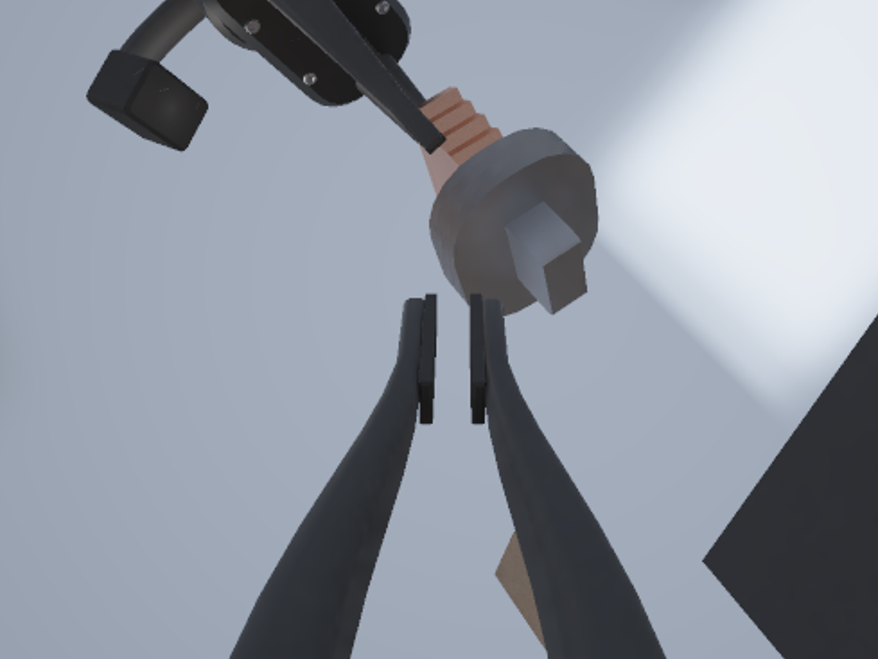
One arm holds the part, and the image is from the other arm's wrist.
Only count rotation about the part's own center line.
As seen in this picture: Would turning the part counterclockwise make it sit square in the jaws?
yes

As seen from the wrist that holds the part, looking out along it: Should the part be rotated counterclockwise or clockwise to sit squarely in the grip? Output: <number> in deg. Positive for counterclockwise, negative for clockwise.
-19.2

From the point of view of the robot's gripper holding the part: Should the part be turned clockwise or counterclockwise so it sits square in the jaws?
clockwise
